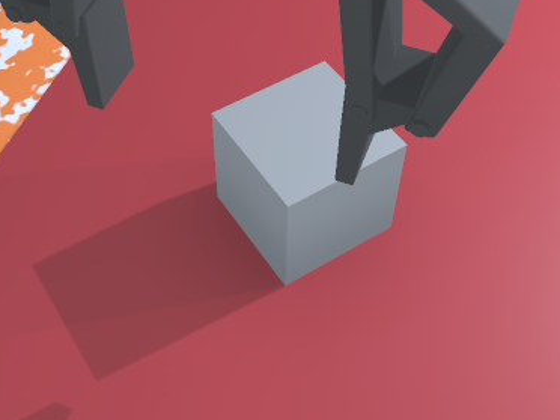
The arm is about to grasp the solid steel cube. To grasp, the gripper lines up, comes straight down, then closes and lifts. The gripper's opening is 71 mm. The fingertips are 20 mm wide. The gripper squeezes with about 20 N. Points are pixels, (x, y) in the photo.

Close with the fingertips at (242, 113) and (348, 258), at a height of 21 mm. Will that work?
Yes.
